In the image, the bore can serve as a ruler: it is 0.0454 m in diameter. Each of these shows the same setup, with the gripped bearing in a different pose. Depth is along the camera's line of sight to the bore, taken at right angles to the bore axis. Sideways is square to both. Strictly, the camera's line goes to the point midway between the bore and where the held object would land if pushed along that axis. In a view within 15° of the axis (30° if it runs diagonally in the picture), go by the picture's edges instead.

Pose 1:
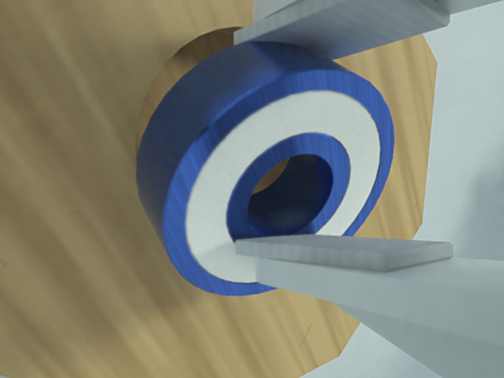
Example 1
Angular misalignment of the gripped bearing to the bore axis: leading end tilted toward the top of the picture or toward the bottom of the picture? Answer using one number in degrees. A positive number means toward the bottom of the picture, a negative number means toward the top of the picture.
-19
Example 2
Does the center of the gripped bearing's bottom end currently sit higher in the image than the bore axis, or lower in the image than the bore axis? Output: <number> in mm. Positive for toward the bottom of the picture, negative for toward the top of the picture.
2.0

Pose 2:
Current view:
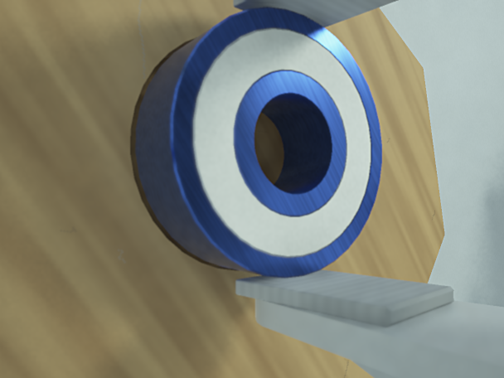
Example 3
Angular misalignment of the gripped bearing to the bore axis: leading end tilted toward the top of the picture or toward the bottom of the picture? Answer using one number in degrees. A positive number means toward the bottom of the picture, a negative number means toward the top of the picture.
0
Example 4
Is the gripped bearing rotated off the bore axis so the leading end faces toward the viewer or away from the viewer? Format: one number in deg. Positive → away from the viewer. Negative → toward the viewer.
0
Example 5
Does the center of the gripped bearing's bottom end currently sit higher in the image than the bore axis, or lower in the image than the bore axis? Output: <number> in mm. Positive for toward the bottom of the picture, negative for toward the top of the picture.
0.0

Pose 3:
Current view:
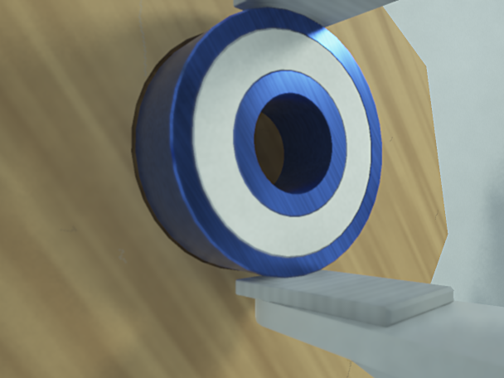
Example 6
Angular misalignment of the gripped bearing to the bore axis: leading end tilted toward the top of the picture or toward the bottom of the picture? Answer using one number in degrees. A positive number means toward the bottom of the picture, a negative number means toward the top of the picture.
0
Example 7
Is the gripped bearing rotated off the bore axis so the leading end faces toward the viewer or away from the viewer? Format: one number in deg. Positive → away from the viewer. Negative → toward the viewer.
0
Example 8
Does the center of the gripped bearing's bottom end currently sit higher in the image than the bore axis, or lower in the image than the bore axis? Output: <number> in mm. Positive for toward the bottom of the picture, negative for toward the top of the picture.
0.2

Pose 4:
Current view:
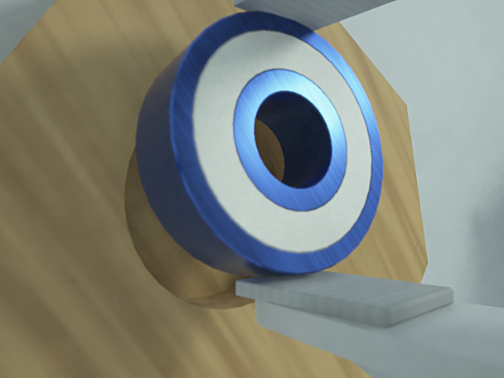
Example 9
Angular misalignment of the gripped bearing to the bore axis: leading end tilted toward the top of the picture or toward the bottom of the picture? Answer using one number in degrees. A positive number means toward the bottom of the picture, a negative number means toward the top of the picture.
8
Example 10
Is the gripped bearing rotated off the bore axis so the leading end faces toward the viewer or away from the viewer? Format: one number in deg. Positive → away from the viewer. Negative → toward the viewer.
-1
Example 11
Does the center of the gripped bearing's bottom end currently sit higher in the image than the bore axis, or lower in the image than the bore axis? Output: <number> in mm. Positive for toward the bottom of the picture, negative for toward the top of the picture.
-7.6

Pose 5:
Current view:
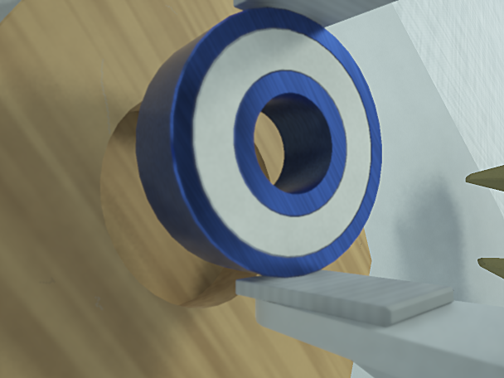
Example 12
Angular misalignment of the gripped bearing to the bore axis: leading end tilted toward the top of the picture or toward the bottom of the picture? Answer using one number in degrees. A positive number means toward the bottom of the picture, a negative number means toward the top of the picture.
-5
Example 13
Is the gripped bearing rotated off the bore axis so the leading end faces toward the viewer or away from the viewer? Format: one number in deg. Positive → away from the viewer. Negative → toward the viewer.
14
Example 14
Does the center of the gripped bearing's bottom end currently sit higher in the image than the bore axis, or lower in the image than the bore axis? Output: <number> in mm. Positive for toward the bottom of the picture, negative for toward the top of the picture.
-6.1

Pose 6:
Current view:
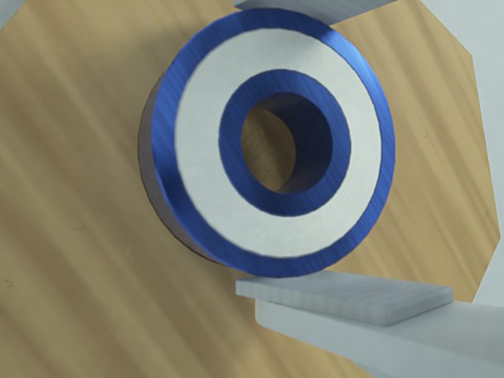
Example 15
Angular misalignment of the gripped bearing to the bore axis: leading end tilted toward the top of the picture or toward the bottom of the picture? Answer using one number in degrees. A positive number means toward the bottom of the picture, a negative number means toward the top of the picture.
0
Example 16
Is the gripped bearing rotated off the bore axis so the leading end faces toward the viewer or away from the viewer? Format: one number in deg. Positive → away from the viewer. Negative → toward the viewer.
0
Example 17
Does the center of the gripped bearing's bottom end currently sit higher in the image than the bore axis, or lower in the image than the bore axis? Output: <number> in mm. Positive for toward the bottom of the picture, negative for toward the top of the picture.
-0.2

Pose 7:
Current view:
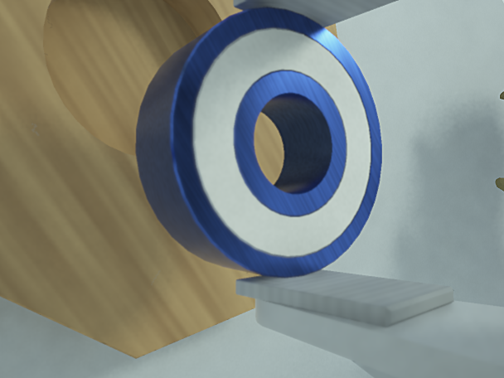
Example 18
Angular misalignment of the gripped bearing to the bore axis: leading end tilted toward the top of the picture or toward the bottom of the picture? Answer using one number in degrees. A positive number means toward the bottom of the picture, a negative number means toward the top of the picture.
0
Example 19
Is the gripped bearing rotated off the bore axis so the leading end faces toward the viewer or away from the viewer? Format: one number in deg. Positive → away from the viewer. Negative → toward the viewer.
0
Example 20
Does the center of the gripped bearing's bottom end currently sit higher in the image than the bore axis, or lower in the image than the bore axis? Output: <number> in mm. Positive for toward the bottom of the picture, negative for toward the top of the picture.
24.6

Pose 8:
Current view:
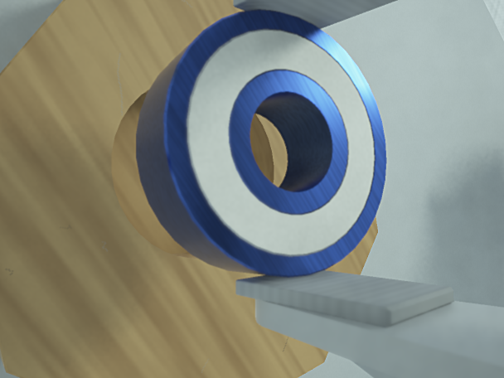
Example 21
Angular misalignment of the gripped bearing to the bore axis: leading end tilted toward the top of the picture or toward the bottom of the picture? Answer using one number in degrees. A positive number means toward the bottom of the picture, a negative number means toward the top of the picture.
5
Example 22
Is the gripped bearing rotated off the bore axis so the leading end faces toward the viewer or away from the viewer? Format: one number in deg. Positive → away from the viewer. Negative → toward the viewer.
3
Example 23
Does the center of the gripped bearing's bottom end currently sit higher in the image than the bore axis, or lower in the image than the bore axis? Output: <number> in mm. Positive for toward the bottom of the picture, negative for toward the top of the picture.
-1.1
